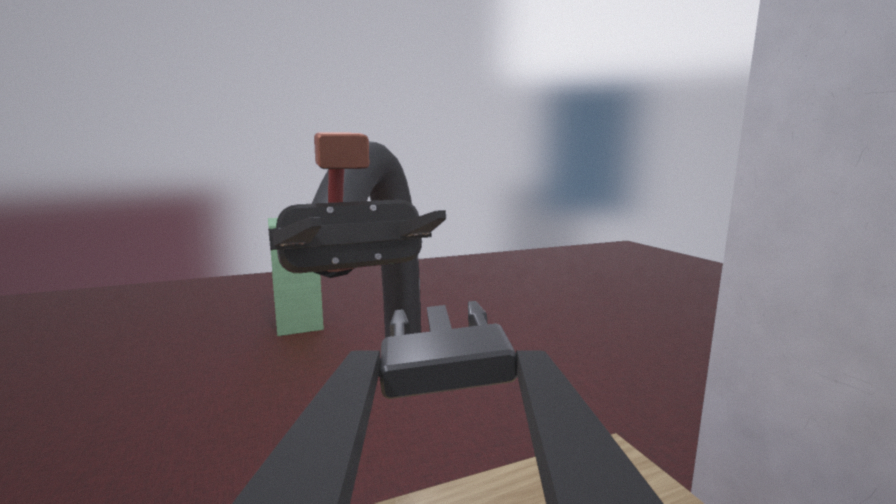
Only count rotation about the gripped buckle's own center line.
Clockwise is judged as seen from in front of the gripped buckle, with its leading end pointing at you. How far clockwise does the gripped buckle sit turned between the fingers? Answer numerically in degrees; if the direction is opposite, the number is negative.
+5.0
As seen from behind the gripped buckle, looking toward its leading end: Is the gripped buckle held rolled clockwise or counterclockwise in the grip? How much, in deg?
5.0° counterclockwise
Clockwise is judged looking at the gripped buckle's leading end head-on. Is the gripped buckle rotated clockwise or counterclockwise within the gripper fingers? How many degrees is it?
5.0° clockwise
